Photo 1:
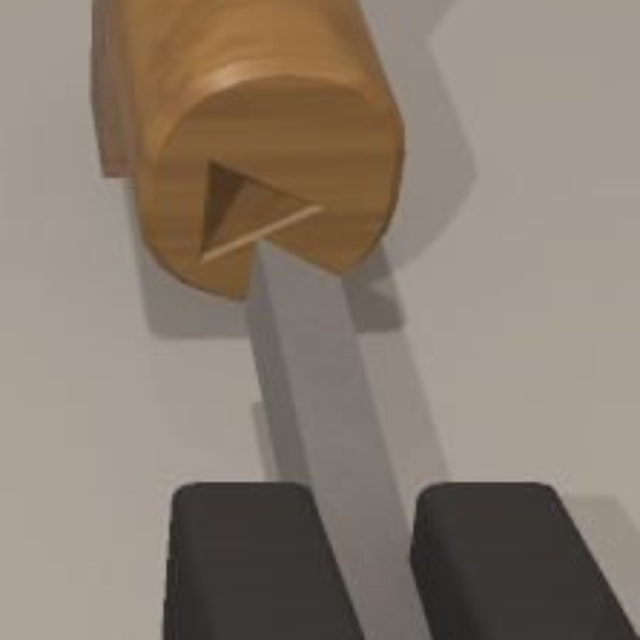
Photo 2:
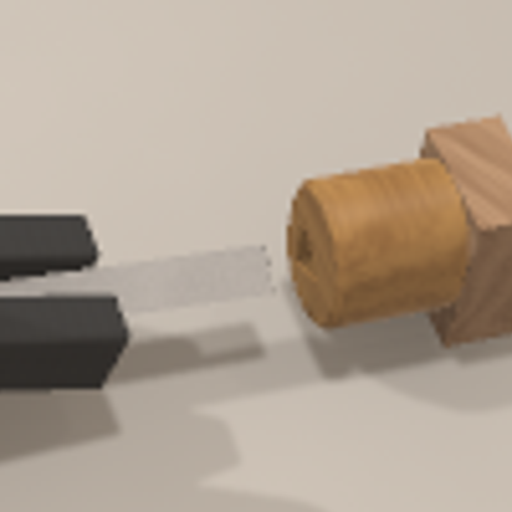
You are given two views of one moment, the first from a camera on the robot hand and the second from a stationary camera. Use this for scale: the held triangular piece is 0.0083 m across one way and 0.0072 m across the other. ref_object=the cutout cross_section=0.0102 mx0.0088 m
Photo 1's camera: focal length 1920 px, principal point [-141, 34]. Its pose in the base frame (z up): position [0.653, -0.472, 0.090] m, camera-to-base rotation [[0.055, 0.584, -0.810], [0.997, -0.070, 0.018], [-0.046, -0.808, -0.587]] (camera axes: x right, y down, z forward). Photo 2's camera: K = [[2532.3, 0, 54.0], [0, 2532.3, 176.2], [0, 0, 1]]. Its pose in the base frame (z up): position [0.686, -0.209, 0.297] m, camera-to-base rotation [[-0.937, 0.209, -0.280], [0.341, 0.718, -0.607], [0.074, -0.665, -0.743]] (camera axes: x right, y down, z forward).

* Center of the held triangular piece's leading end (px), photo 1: [279, 273]
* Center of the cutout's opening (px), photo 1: [243, 210]
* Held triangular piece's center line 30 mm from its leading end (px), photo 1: [349, 567]
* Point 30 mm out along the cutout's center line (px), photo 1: [312, 490]
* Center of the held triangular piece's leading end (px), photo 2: [265, 270]
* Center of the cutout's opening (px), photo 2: [304, 254]
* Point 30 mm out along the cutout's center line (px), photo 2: [132, 287]
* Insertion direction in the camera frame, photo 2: [0.95, -0.17, 0.25]
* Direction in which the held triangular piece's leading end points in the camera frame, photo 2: [0.96, -0.13, 0.26]
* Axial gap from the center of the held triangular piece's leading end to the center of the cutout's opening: 8 mm
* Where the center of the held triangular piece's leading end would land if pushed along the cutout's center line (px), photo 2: [308, 262]
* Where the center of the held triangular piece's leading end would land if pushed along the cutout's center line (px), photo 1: [263, 211]

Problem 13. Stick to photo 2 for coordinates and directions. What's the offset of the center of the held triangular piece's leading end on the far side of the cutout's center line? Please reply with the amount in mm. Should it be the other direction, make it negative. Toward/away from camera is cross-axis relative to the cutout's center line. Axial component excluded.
-1

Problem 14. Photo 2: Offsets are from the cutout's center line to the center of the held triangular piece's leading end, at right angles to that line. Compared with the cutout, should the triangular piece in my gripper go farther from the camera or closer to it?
It should go farther from the camera.

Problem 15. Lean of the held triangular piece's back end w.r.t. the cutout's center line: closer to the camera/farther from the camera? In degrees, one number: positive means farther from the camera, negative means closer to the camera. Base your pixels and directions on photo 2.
-0.8

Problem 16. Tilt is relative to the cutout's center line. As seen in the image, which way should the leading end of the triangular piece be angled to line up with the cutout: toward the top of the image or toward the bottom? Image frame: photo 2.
top

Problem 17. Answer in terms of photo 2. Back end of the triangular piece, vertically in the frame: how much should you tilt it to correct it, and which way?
2.3°, down

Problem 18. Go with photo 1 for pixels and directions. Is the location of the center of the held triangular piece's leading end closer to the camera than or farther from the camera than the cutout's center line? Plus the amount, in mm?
Farther, 1 mm
